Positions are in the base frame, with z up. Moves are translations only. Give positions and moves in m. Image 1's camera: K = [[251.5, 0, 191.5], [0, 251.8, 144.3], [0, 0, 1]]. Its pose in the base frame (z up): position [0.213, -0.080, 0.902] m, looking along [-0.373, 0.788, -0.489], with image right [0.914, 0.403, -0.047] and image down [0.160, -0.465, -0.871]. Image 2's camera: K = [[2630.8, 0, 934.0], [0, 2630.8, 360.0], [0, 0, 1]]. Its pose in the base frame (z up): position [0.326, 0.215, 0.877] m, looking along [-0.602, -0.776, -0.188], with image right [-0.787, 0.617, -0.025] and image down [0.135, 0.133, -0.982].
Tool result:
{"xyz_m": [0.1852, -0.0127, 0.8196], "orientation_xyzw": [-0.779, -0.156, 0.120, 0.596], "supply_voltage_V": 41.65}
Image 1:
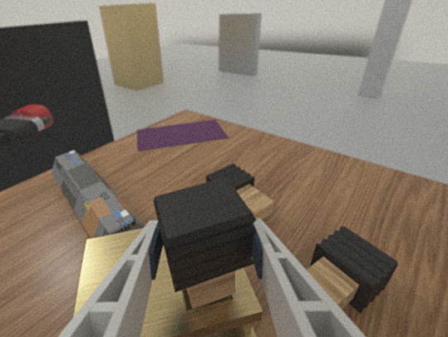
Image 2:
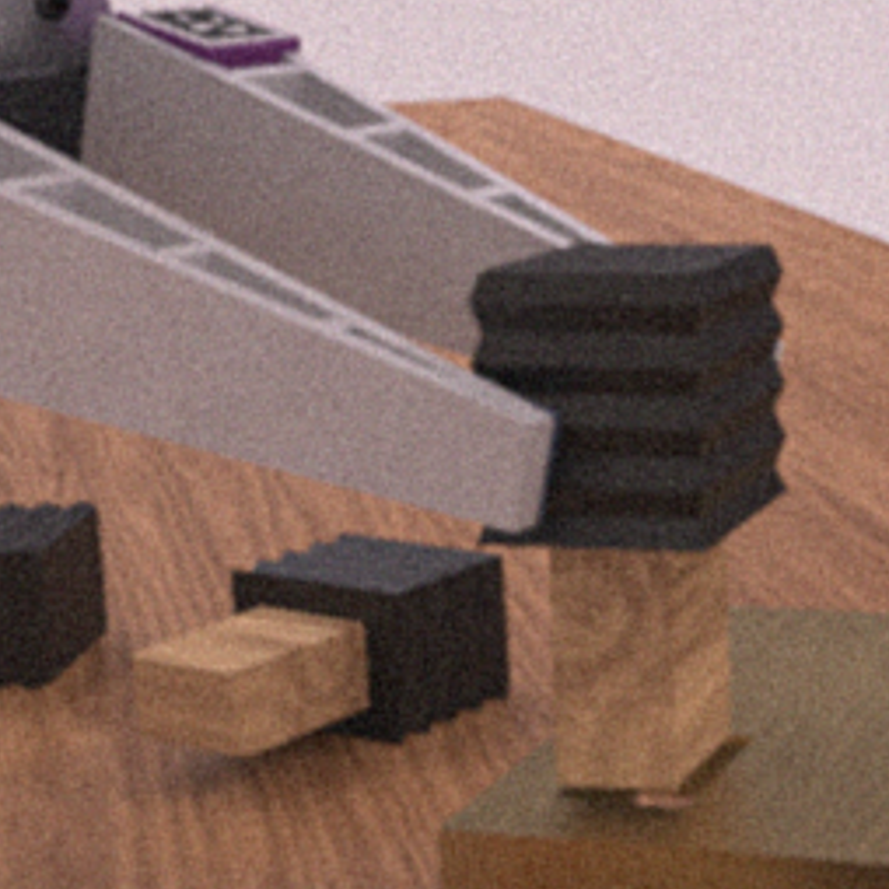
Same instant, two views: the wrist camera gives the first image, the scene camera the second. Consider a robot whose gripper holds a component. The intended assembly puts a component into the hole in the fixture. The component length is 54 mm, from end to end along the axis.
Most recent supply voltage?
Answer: 41.65 V
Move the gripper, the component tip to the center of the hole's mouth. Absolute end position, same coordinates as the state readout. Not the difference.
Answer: [0.1833, -0.0133, 0.8183]
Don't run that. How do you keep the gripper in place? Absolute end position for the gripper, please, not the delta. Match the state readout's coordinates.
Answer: [0.1852, -0.0127, 0.8196]
